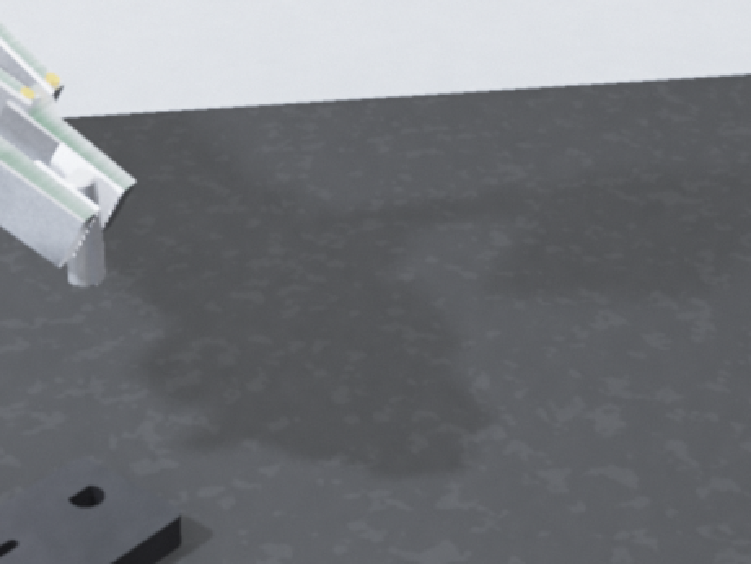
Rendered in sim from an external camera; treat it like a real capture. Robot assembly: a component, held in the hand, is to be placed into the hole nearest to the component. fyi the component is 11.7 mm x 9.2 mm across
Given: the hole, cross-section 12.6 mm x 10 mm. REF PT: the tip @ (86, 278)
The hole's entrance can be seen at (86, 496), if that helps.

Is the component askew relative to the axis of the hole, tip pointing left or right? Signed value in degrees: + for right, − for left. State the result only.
+2.1
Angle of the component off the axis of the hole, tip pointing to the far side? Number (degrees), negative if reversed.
+1.3
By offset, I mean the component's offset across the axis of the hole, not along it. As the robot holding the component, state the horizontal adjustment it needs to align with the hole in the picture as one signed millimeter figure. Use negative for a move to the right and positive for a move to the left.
+3.9 mm
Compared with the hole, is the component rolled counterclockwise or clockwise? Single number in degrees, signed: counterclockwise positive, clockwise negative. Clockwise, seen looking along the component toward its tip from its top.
+16.8
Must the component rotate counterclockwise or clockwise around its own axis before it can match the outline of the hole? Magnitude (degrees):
clockwise, 16.8 degrees
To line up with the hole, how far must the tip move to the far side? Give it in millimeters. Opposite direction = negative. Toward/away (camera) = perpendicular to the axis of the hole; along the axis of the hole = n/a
+4.0
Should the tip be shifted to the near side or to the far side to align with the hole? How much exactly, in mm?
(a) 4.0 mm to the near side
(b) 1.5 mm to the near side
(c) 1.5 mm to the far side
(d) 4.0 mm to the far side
d
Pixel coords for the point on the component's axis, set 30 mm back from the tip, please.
(77, 187)
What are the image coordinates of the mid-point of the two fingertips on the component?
(98, 223)
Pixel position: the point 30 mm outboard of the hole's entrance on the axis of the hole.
(82, 422)
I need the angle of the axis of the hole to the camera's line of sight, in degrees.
53.0 degrees
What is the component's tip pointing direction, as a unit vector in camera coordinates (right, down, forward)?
[0.04, 0.80, 0.60]
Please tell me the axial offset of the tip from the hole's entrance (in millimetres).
84.5 mm
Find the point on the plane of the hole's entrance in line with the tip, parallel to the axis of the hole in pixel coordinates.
(98, 502)
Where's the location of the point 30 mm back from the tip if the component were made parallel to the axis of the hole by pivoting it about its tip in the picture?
(81, 186)
